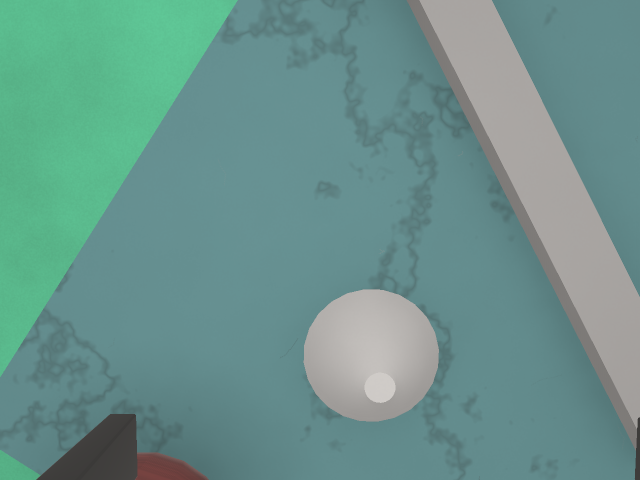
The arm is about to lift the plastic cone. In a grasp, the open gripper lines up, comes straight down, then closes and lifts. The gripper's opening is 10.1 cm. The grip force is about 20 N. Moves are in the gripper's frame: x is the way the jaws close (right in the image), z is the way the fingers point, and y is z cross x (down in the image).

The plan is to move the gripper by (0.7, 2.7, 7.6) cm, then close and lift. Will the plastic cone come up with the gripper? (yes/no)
no

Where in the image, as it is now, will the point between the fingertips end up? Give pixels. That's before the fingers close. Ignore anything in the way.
(379, 421)

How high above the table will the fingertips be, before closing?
2.2 cm
